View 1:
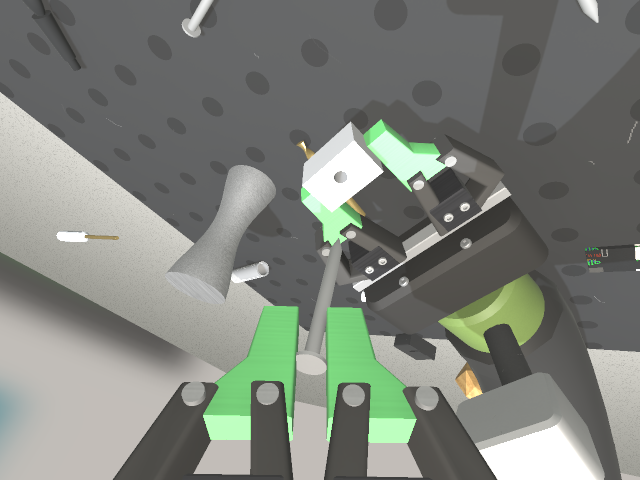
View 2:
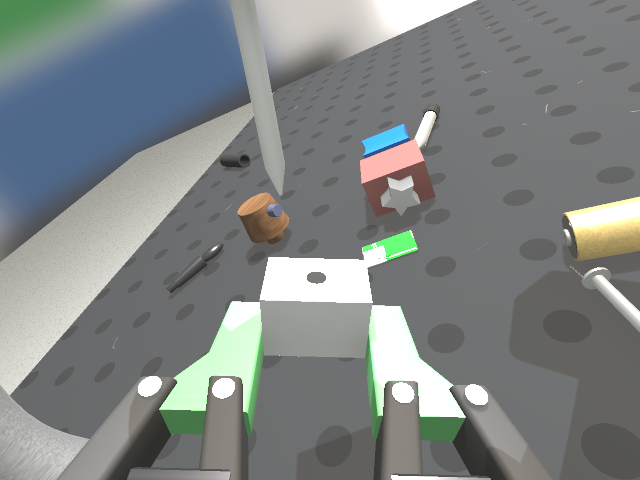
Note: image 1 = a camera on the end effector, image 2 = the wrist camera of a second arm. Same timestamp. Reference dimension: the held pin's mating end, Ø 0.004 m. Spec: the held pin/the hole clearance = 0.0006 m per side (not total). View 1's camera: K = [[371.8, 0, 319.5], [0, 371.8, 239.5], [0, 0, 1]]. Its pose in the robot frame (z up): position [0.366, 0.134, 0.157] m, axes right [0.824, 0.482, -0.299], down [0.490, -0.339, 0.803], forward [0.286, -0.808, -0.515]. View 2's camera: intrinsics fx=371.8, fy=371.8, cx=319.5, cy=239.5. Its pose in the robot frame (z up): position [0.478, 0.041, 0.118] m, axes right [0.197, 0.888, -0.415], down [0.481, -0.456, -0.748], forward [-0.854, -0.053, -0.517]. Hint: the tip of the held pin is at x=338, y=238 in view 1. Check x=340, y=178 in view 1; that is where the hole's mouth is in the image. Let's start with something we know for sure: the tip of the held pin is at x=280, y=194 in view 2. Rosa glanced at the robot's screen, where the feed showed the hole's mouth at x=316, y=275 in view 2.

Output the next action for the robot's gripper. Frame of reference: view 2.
Swing the held pin's back end 9° right and 6° to the near side, pivoting on its leading end. Shift the held pin 8.0 mm right and 5.6 mm to the far side. Then slide it straight in.
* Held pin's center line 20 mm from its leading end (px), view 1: x=328, y=280
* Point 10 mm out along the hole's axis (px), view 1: x=341, y=191
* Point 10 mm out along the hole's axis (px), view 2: x=317, y=242
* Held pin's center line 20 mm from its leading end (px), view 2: x=260, y=90
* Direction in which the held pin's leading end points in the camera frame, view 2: [0.14, 0.88, 0.46]
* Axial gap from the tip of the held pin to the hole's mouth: 25.2 mm
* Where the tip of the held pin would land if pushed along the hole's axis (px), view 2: x=283, y=289
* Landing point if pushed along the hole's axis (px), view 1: x=336, y=200

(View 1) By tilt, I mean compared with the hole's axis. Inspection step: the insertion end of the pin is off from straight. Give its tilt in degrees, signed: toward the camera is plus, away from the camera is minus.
2°

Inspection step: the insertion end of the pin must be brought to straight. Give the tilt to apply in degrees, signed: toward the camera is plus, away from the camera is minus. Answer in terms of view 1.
-2°
